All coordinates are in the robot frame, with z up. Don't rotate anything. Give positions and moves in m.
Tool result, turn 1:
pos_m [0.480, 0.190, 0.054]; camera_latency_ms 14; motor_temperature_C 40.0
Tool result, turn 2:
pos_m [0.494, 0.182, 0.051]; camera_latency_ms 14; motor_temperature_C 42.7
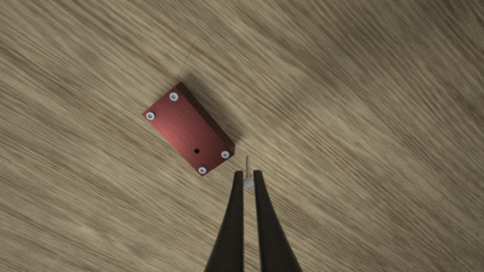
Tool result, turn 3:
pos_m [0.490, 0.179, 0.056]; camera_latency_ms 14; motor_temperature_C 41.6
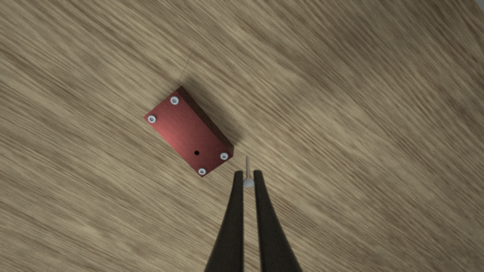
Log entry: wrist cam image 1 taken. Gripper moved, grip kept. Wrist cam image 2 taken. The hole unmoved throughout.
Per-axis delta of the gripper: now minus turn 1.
[0.010, -0.011, 0.002]
